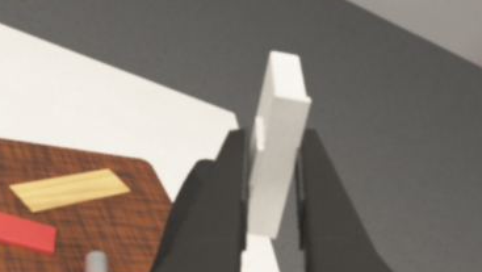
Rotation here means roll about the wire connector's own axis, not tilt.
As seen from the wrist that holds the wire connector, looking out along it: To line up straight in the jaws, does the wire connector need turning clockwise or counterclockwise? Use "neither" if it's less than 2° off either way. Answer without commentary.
counterclockwise

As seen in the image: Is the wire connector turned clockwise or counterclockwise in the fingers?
clockwise
